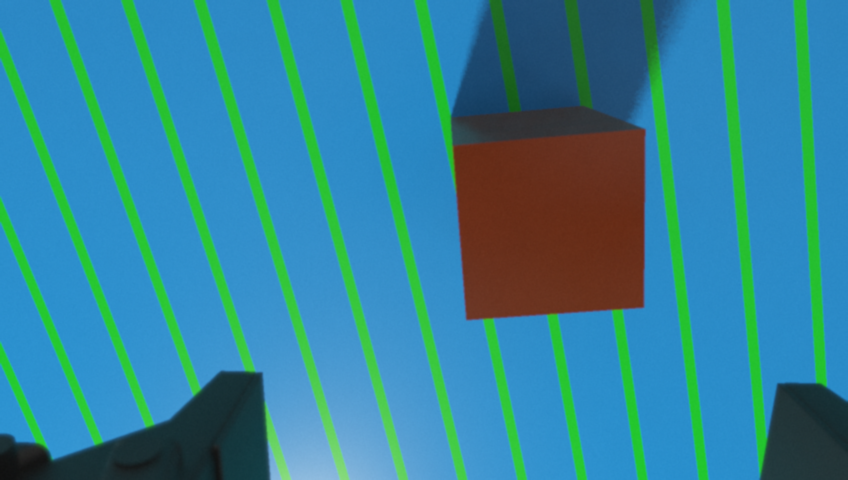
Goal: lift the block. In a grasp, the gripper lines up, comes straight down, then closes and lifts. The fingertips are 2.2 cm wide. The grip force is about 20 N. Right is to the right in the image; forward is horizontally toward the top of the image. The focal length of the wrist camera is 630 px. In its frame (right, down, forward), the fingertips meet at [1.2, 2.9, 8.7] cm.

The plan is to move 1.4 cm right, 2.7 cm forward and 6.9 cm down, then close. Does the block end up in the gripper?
Yes

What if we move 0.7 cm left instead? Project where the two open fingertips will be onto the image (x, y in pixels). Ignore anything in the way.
[219, 442] and [711, 454]
